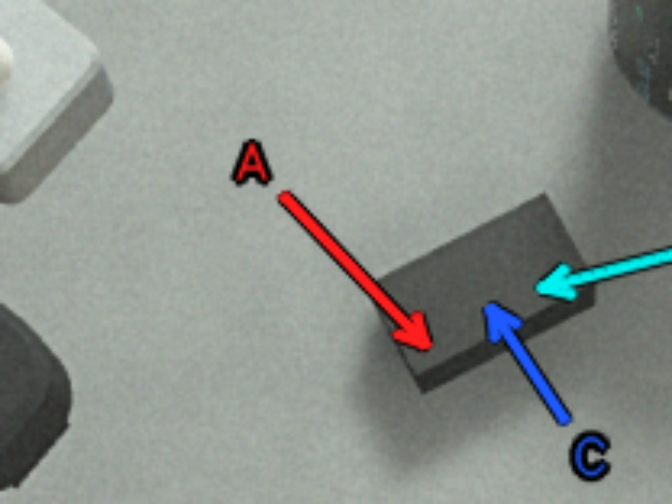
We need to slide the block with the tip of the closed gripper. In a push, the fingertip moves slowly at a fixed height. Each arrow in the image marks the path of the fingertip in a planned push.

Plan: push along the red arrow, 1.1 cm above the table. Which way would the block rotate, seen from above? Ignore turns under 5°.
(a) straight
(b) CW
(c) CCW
c
